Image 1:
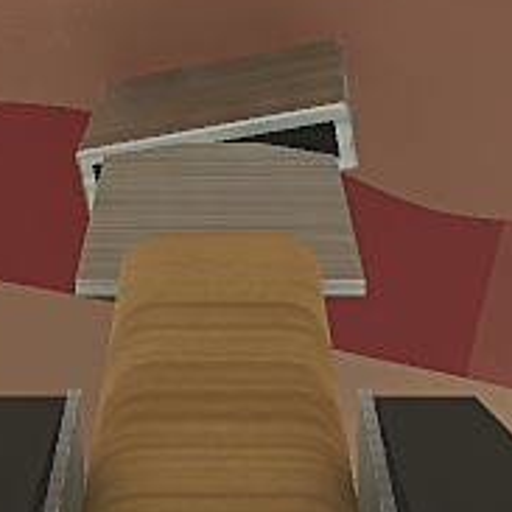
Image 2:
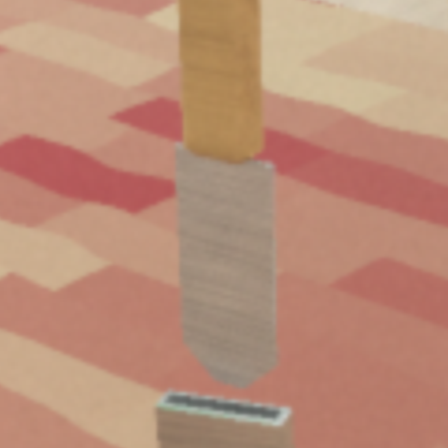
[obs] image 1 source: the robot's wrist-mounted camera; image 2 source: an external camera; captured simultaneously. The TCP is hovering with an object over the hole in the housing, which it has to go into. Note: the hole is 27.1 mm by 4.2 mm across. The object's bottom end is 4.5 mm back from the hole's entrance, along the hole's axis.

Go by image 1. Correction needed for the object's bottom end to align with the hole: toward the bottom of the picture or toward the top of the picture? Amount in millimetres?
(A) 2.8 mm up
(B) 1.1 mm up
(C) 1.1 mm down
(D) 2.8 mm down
D

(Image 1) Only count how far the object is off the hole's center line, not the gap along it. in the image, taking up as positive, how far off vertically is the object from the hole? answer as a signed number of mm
+2.8 mm

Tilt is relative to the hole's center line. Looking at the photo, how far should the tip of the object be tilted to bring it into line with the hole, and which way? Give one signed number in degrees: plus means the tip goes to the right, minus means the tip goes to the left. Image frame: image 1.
2°

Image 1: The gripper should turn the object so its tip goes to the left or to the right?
So the tip goes to the right.

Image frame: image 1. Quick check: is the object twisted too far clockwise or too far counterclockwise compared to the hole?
clockwise

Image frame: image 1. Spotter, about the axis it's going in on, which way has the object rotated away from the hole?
Clockwise

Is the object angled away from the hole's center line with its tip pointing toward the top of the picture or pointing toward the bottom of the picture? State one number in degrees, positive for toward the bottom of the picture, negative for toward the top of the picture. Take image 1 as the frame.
1

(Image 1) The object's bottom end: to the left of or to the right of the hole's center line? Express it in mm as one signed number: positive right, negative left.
0.6
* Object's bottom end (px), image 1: [220, 145]
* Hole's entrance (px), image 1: [216, 161]
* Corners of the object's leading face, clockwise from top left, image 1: [184, 142], [255, 142], [255, 148], [184, 148]
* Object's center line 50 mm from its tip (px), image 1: [220, 267]
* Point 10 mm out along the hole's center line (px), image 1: [213, 183]
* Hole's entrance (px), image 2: [222, 406]
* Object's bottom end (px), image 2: [230, 384]
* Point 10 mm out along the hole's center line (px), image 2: [219, 367]
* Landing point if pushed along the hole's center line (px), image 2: [231, 401]
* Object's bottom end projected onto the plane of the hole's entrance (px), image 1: [221, 136]

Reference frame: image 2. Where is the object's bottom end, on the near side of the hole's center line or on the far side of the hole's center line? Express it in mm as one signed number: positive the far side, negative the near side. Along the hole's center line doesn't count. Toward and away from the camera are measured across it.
1.9
